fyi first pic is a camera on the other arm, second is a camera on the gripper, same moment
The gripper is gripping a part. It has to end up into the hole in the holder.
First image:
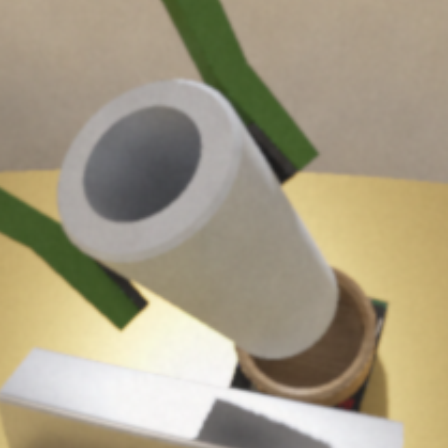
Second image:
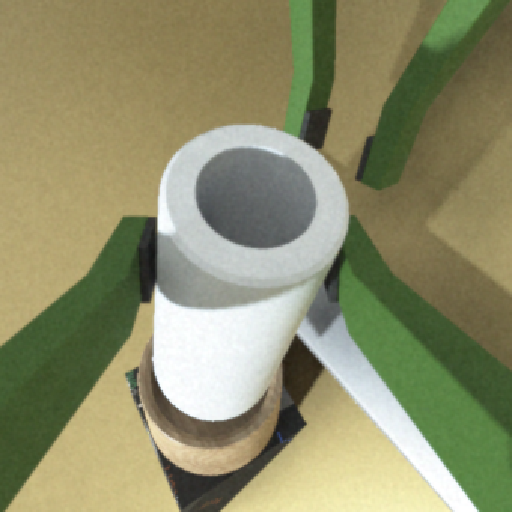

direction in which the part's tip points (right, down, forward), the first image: [0.30, 0.20, 0.93]

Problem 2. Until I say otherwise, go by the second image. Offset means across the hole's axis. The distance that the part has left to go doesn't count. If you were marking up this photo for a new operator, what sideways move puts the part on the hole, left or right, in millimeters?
Left, 2 mm

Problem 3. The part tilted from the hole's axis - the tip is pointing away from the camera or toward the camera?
away
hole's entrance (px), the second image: (210, 368)
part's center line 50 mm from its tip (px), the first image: (217, 238)

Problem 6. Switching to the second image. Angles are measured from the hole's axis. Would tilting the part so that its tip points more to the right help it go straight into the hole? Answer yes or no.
yes

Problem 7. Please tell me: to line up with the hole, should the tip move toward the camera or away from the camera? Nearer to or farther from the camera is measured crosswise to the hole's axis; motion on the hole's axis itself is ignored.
away

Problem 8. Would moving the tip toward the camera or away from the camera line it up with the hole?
away
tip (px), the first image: (276, 297)
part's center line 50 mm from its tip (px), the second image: (233, 280)
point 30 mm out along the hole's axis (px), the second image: (207, 327)
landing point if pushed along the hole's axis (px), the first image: (285, 320)
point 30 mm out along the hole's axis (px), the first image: (295, 302)
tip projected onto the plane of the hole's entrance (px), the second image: (217, 386)
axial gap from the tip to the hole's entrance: 26 mm
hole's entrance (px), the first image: (303, 328)
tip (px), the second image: (214, 352)
